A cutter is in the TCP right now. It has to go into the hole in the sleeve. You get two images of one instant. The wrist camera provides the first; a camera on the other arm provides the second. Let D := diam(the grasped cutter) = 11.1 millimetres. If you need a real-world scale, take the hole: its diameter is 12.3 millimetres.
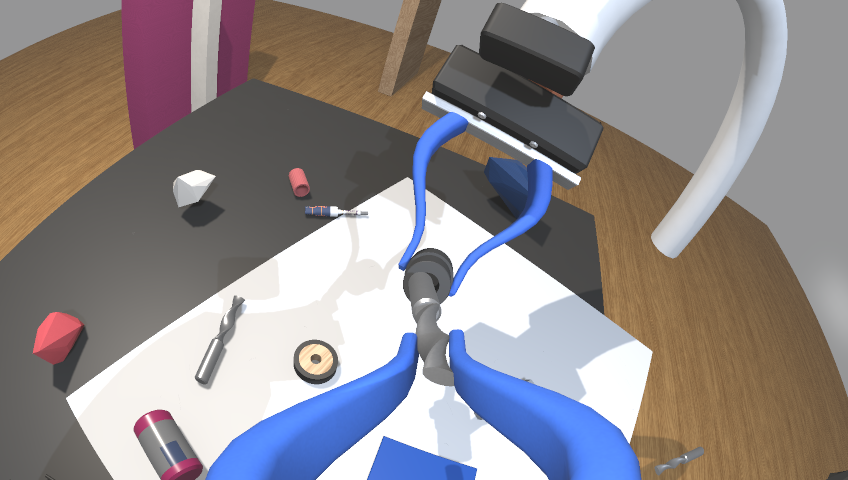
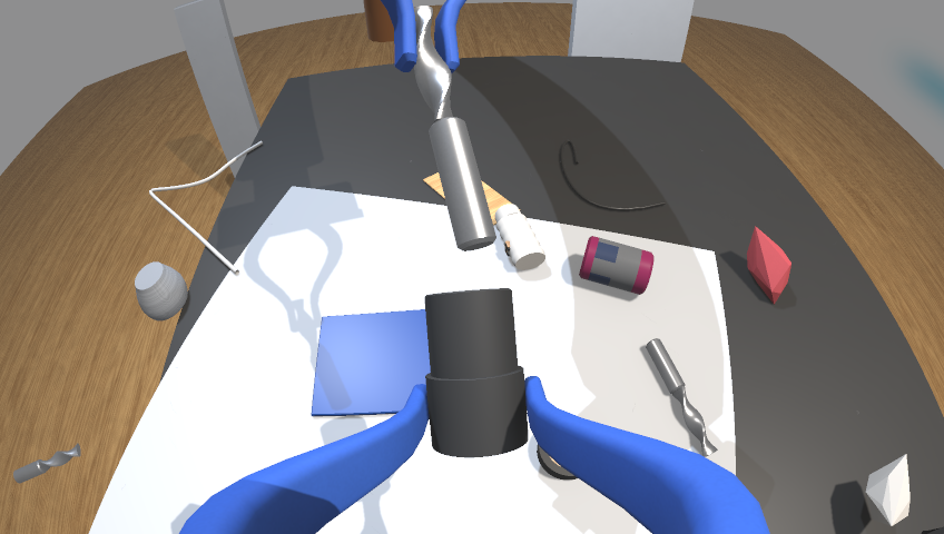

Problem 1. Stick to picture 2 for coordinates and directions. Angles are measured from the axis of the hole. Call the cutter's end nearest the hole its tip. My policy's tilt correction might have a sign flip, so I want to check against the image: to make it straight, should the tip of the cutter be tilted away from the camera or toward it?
The tip should be tilted away from the camera.
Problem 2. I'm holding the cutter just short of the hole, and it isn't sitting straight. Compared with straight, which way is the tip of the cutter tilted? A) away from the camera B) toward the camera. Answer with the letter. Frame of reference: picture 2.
B
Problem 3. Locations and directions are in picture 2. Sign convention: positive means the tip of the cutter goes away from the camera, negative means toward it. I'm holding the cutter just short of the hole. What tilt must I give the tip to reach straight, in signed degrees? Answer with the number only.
1.9
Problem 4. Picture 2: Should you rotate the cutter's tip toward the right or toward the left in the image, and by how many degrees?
Toward the left, 9.4°
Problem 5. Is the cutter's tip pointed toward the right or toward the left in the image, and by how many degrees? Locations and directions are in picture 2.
Toward the right, 9.4°
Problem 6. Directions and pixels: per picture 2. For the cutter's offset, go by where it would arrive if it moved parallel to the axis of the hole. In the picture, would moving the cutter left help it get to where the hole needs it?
Yes
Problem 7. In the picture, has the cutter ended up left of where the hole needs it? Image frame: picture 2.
No
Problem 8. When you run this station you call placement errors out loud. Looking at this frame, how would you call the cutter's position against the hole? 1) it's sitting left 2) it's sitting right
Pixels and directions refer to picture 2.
2
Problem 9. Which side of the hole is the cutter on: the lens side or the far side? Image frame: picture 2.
the lens side
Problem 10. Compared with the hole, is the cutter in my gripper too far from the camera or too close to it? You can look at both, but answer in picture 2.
It's too close to the camera.
